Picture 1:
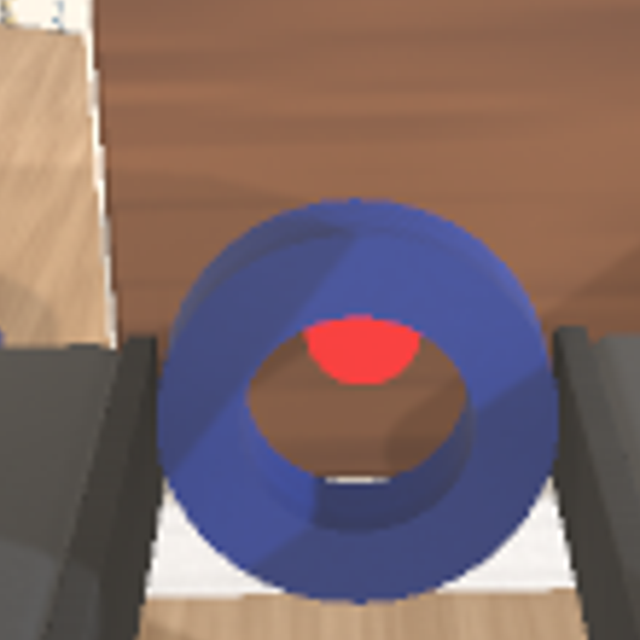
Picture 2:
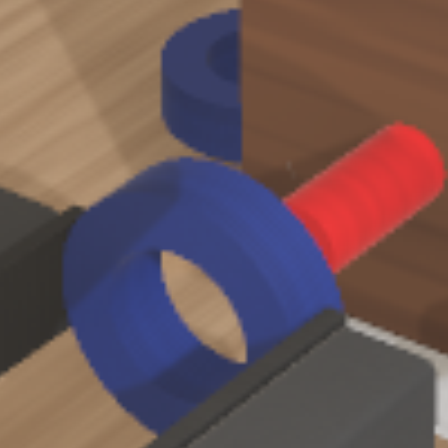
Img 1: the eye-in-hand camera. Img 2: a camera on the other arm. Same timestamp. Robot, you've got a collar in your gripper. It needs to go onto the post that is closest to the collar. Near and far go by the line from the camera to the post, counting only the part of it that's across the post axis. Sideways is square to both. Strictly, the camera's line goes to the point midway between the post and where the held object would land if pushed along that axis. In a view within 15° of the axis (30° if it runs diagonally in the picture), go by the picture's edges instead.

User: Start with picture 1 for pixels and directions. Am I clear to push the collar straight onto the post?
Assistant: Yes. It's lined up and straight, so push it straight on.
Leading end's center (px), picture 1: (356, 382)
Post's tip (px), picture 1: (363, 332)
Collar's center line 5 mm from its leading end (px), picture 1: (357, 414)
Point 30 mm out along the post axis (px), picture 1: (369, 542)
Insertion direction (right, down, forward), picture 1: [0.00, -0.45, 0.89]
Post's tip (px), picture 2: (297, 245)
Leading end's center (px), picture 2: (228, 288)
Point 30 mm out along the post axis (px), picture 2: (65, 415)
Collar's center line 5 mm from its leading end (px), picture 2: (191, 316)
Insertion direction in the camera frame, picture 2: [0.60, -0.43, 0.68]
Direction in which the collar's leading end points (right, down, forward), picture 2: [0.59, -0.43, 0.68]
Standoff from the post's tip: 8.7 mm
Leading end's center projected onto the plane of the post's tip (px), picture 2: (291, 242)
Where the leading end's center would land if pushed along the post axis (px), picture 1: (355, 331)
